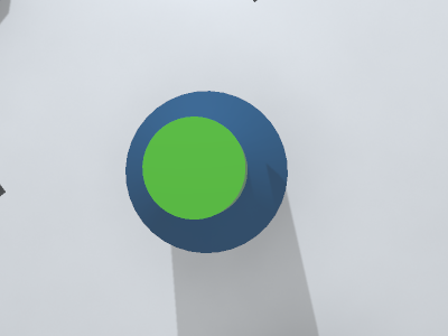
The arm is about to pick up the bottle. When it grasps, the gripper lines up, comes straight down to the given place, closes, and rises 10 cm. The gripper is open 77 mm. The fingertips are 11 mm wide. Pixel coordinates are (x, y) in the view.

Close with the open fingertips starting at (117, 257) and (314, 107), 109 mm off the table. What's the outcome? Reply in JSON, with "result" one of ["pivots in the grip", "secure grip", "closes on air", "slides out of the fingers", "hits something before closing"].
{"result": "secure grip"}
